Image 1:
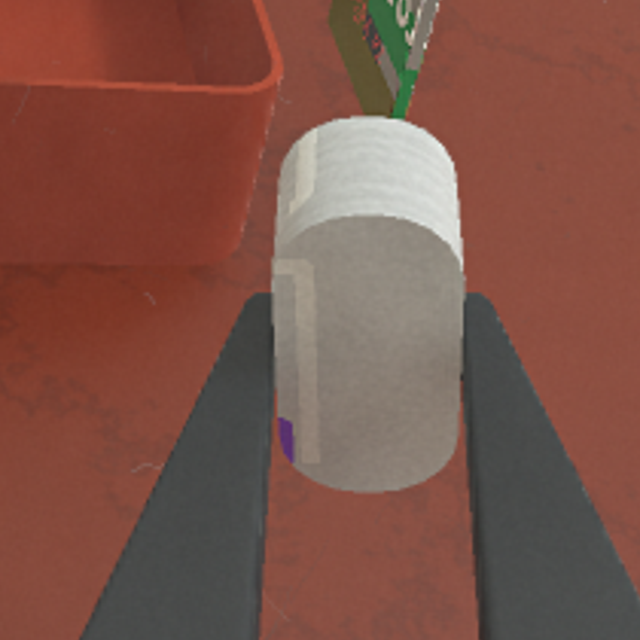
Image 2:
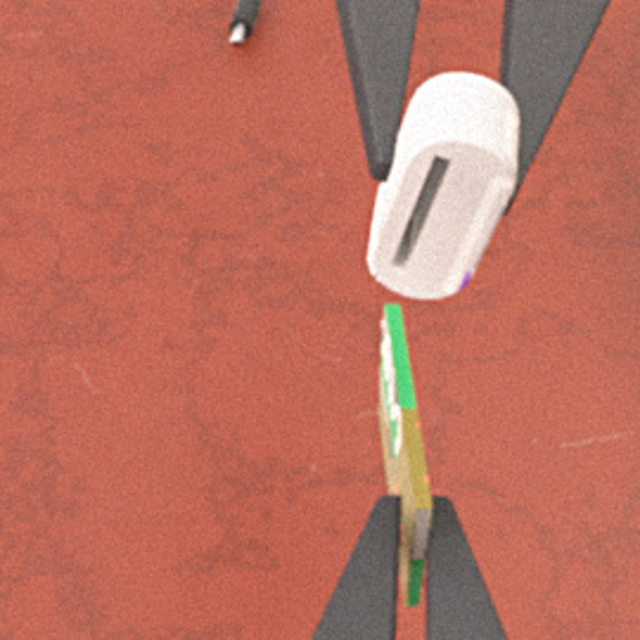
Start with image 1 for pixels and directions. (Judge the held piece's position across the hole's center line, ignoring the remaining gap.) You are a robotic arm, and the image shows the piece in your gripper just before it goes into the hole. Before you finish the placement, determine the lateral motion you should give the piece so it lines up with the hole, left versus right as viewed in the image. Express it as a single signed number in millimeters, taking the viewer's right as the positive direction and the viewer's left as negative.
-1.8 mm

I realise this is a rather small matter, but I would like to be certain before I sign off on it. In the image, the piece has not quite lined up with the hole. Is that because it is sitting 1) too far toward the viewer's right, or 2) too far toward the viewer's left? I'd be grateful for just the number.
1

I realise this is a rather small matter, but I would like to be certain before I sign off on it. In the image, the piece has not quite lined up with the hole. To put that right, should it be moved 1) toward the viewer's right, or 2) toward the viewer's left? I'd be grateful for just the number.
2

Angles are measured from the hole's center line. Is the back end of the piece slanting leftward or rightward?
It slants leftward.
